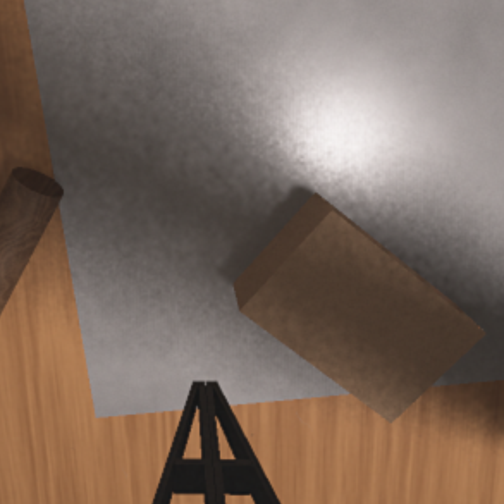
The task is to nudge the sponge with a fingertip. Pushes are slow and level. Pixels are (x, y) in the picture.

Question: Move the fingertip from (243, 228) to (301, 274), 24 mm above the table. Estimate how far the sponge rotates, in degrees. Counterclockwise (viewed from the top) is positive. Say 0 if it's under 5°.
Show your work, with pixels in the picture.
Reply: In the picture, it goes mostly right.
The center of mass is at (353, 307). Projected to the push's height, it's at (359, 316).
The push's line passes through the center of mass.
Pushing right, through the center of mass, slides it with almost no turn.
Answer: 0
